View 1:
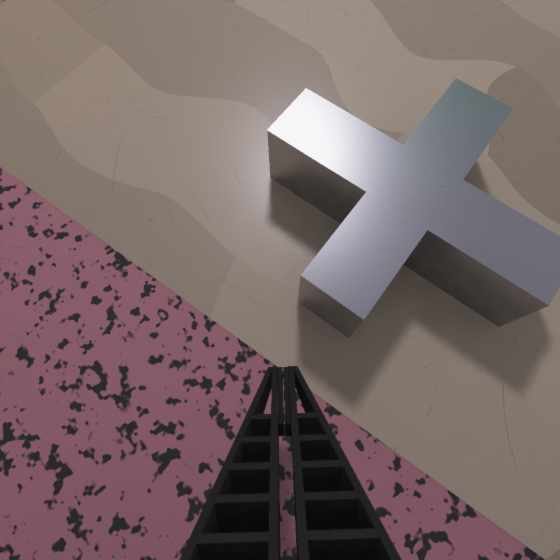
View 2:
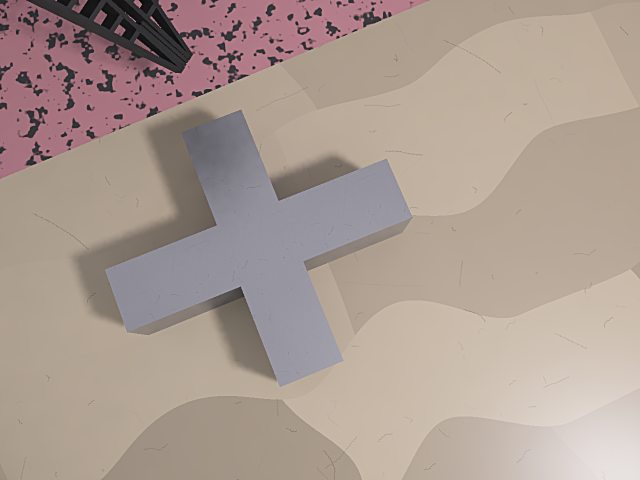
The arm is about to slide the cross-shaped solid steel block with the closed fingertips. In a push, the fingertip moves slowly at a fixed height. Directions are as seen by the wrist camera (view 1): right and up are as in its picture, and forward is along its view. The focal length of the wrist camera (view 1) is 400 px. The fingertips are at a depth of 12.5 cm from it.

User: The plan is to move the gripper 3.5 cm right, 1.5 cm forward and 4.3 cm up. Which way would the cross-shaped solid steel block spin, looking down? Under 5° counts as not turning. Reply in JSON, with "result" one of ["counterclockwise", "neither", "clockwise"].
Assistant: {"result": "neither"}
